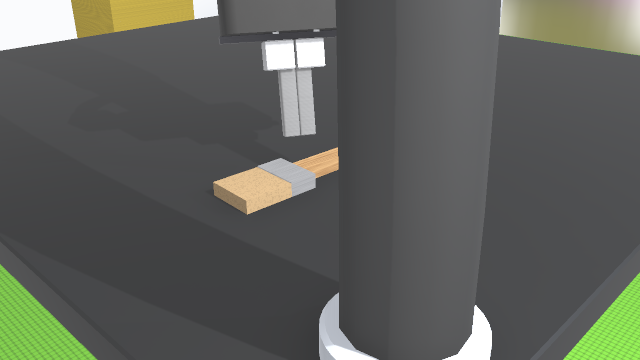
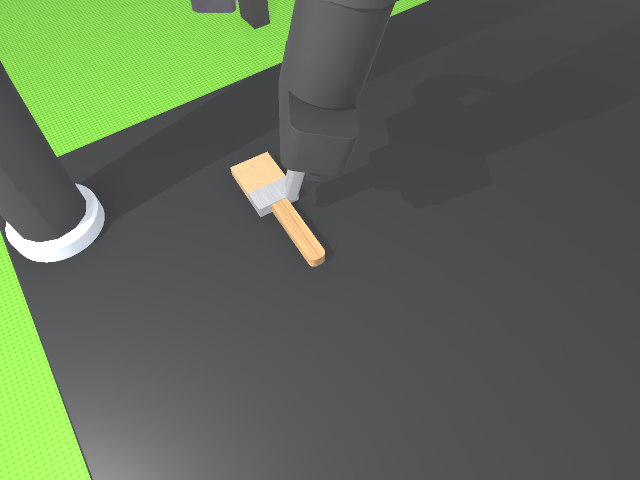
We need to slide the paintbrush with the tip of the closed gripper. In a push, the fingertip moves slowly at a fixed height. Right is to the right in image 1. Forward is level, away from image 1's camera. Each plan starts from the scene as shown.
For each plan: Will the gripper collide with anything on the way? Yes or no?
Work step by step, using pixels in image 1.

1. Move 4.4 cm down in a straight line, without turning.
Path of the gripper's tip: [299, 135] to [300, 181]
Height above the table: 3.5 cm to -0.9 cm
After 2.3 cm, a finger hits the paintbrush at [311, 157].
Answer: Yes

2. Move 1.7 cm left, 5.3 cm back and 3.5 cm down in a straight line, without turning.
Path of the gripper's tip: [299, 135] to [277, 198]
Height above the table: 3.5 cm to 0.1 cm
After 4.0 cm, a finger hits the paintbrush at [282, 172].
Answer: Yes

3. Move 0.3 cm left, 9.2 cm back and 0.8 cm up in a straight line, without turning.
Path of the gripper's tip: [299, 135] to [291, 170]
Height above the table: 3.5 cm to 4.3 cm
Nothing is in the way.
Answer: No

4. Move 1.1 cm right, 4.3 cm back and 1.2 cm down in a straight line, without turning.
Path of the gripper's tip: [299, 135] to [312, 167]
Height above the table: 3.5 cm to 2.4 cm
Nothing is in the way.
Answer: No

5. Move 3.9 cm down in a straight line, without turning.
Path of the gripper's tip: [299, 135] to [300, 176]
Height above the table: 3.5 cm to -0.4 cm
After 2.3 cm, a finger hits the paintbrush at [311, 157].
Answer: Yes
